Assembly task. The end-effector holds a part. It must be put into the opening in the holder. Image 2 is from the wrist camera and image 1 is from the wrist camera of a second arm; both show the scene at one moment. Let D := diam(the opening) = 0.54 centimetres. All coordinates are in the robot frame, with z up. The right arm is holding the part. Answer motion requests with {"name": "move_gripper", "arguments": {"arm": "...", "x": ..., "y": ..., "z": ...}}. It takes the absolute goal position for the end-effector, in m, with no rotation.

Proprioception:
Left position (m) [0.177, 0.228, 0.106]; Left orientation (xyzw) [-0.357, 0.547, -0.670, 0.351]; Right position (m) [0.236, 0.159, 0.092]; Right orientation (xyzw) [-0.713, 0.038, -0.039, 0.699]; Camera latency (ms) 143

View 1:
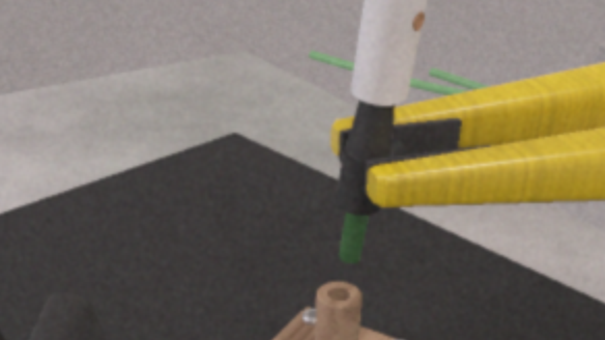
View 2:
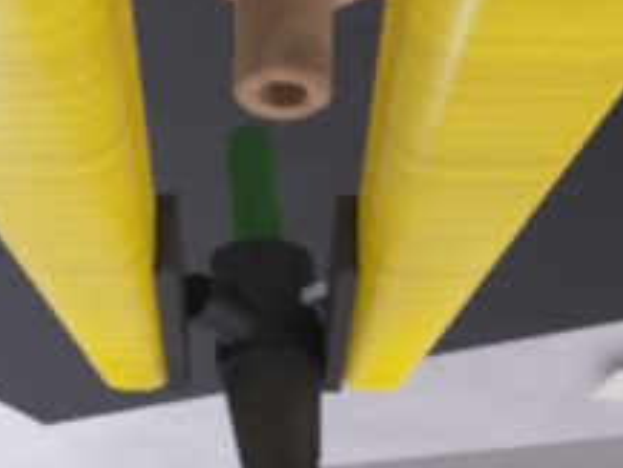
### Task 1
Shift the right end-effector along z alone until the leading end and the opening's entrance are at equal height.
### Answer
{"name": "move_gripper", "arguments": {"arm": "right", "x": 0.236, "y": 0.159, "z": 0.085}}
